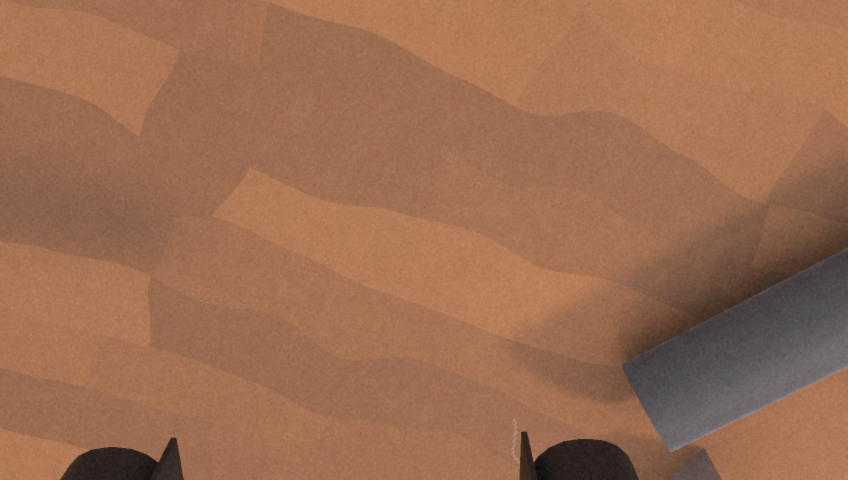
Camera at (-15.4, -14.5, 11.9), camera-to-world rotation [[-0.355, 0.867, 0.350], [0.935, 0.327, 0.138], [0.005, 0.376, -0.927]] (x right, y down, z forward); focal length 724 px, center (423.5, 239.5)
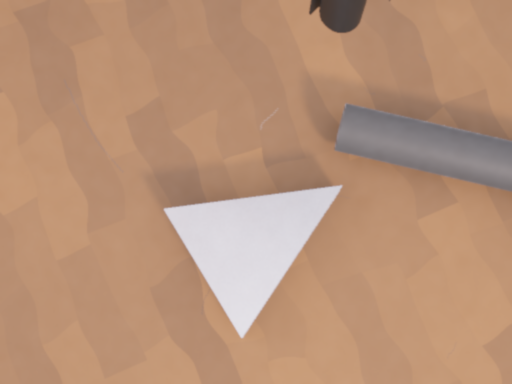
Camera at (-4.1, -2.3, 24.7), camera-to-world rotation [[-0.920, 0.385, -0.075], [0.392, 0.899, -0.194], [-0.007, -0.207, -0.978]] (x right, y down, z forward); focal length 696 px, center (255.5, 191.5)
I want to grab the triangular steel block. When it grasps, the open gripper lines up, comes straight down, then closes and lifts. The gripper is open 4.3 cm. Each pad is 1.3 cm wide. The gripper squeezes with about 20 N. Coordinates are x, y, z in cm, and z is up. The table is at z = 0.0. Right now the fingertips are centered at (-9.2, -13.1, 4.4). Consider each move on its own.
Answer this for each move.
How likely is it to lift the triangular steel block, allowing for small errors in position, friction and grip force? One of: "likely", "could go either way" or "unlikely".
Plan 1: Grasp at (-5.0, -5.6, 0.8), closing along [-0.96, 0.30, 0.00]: unlikely
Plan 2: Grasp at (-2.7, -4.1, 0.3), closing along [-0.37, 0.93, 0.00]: could go either way
